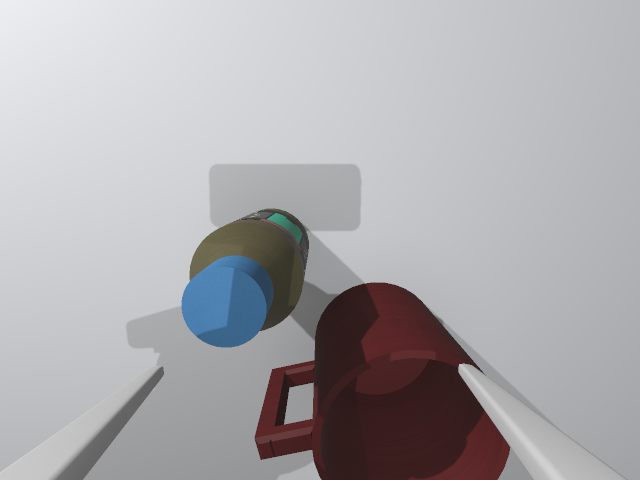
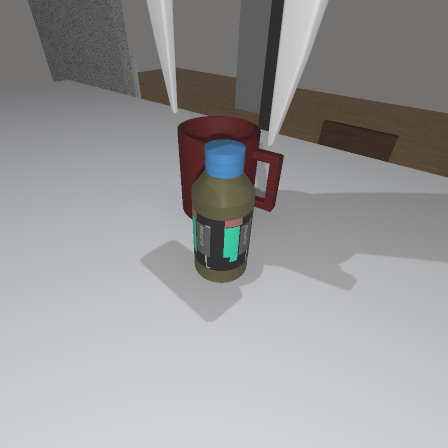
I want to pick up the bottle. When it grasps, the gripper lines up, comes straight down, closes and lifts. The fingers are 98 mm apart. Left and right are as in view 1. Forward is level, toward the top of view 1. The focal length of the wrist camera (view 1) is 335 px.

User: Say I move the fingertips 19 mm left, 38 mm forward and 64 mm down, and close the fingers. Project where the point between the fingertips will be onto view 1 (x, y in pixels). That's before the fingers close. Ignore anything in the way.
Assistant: [275, 229]

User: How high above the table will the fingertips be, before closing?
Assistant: 50 mm

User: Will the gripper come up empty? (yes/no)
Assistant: yes

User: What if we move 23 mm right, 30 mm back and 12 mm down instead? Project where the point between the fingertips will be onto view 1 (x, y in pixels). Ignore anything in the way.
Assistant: [371, 425]

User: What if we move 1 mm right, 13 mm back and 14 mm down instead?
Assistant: [314, 381]
